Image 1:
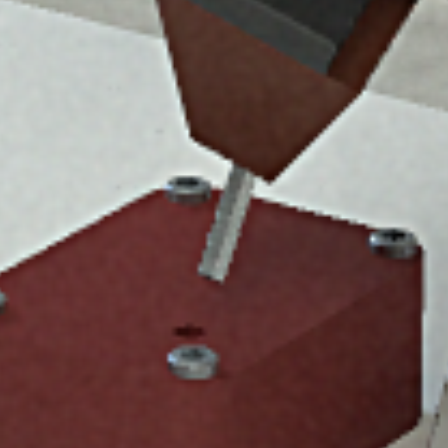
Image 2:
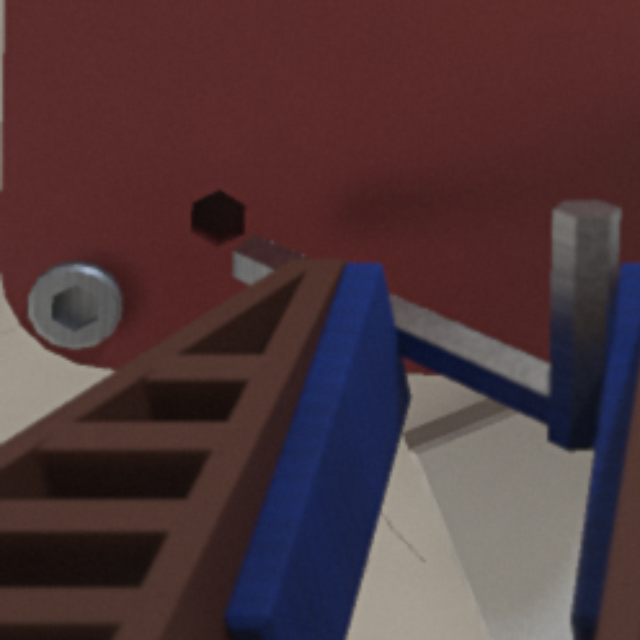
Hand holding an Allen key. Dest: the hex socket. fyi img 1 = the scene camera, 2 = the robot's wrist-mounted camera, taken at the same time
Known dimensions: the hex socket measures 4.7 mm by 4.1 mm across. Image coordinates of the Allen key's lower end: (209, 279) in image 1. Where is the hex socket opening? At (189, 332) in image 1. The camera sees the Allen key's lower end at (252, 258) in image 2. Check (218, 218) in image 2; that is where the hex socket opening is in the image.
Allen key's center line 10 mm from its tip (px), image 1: (232, 208)

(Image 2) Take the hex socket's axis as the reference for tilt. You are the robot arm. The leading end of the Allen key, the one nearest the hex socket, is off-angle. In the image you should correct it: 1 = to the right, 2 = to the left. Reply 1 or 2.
1

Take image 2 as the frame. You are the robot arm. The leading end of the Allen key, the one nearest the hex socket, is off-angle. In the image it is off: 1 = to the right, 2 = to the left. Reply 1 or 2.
2

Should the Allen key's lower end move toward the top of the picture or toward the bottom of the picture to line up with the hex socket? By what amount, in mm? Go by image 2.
1.9 mm up
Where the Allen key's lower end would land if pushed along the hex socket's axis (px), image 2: (249, 239)
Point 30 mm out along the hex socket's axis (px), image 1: (191, 122)
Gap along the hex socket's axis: 7.2 mm

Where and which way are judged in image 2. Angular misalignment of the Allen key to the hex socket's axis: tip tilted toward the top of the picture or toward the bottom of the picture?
Up
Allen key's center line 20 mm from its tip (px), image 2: (412, 332)
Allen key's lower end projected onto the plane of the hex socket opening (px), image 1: (209, 328)
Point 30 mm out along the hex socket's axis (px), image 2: (225, 312)

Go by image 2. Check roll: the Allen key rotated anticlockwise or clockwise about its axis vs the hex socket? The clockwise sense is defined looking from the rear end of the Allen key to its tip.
Anticlockwise

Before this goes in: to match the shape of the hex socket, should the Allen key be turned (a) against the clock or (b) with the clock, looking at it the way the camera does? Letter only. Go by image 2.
b

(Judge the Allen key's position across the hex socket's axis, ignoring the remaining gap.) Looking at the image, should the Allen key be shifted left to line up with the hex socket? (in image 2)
Yes

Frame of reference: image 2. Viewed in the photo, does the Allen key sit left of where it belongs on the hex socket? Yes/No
No

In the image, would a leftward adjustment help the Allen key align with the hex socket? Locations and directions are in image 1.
Yes
